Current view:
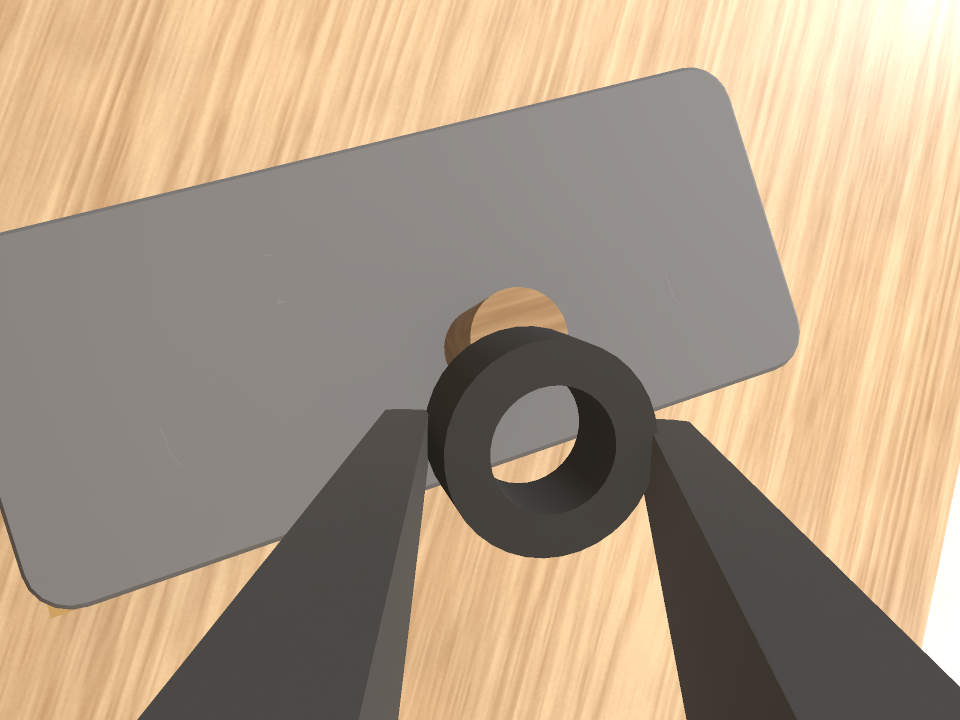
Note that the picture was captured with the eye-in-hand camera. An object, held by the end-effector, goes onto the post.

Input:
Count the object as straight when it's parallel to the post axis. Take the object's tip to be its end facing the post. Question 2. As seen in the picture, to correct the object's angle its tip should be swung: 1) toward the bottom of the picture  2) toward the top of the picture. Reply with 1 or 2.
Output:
1
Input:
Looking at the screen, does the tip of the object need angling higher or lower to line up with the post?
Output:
Lower
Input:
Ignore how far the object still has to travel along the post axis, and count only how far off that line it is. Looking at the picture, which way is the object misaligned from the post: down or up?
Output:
Down
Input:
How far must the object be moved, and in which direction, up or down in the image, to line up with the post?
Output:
10.6 mm up
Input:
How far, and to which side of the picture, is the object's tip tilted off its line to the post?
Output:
3° to the left
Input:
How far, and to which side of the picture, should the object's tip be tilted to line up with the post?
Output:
3° to the right
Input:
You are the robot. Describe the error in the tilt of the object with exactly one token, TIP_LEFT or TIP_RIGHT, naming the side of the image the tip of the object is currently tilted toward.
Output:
TIP_LEFT
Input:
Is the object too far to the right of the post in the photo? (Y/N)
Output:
N
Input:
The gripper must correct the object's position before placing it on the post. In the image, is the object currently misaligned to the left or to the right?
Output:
To the left
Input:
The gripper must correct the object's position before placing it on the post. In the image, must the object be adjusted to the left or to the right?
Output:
To the right
